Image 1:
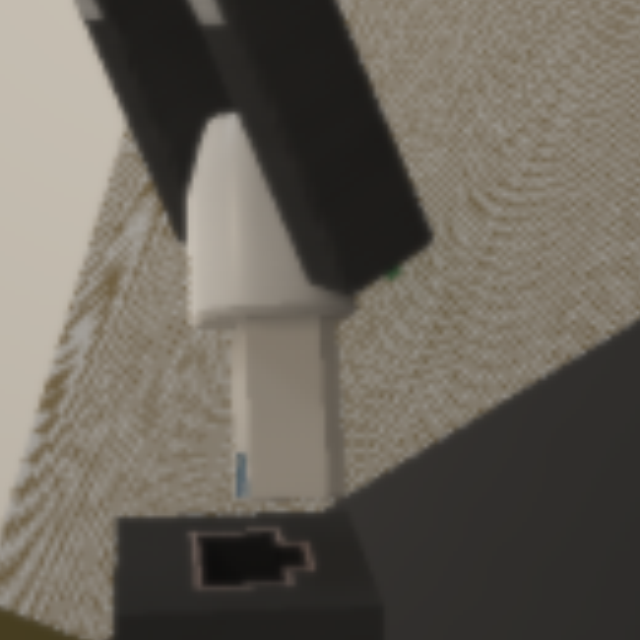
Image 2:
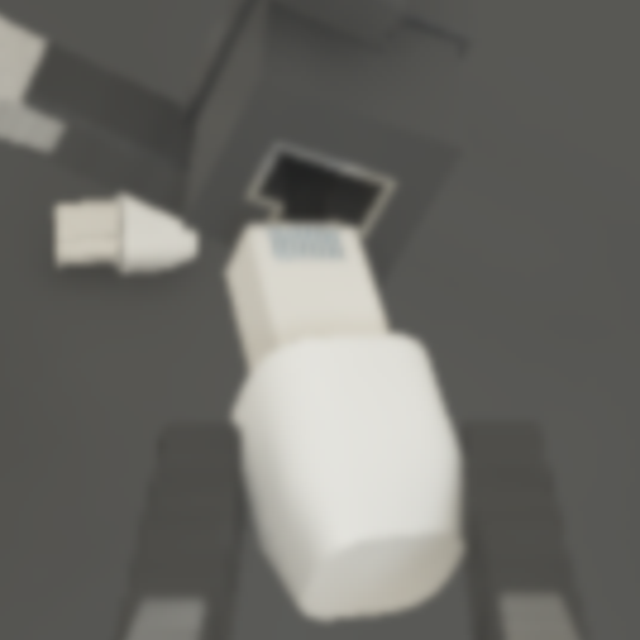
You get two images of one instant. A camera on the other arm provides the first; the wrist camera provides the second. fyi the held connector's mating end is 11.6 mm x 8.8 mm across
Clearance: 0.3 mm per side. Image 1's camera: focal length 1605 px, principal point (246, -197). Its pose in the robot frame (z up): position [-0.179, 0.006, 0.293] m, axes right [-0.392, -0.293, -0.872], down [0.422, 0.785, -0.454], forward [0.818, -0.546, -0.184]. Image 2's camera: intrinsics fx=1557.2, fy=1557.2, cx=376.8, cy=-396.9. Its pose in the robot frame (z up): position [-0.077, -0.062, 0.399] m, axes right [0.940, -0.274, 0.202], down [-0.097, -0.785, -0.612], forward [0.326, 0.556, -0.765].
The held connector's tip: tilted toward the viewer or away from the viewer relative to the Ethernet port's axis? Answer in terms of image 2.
toward

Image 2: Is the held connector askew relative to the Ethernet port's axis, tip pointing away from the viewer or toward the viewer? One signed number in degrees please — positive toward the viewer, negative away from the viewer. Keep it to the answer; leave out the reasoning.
6
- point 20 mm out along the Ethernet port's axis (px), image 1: (238, 325)

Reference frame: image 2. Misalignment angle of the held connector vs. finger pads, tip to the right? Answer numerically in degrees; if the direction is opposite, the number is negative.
-16

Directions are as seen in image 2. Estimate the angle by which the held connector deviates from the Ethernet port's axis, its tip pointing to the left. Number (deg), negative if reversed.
17
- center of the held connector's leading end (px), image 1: (280, 500)
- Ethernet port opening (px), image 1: (240, 558)
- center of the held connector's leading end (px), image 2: (290, 248)

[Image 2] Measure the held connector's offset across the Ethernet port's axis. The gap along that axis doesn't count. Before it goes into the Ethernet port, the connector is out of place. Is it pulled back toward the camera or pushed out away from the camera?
Pushed out

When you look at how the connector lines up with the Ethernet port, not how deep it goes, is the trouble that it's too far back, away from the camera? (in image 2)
Yes
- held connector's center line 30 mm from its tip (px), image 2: (373, 542)
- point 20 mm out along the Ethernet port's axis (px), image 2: (312, 354)
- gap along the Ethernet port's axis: 5 mm
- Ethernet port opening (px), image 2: (320, 189)
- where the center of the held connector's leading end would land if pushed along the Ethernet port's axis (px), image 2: (293, 207)
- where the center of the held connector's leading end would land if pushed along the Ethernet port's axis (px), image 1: (281, 564)
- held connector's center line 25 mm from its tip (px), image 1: (267, 209)

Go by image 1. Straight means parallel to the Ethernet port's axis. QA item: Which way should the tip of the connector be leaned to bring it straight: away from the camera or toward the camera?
The tip should be leaned 18° away from the camera.

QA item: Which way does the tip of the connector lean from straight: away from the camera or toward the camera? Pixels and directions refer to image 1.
The tip leans 18° toward the camera.

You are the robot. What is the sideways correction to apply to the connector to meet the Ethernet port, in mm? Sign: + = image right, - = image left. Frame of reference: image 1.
-4 mm

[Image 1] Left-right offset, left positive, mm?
-4 mm
